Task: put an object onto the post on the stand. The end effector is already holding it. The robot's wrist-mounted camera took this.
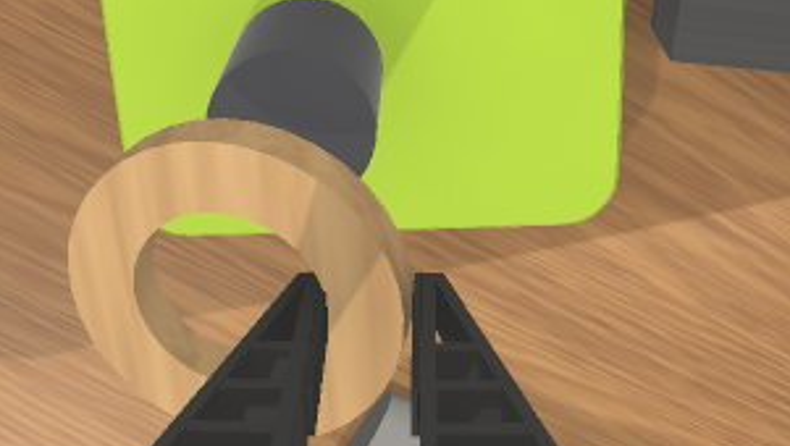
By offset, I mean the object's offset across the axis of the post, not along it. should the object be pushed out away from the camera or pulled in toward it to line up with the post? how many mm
pulled in toward the camera, 10.3 mm
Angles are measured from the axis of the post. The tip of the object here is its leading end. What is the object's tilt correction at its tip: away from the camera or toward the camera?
The tip needs 4.0° away from the camera.
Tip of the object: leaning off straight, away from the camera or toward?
Toward
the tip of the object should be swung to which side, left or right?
left
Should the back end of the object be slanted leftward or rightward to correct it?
It should be slanted rightward.
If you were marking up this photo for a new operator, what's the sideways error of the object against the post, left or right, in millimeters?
Left, 0.7 mm
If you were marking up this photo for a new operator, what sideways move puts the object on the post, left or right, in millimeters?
Right, 0.7 mm
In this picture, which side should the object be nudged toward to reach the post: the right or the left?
It should be nudged toward the right.
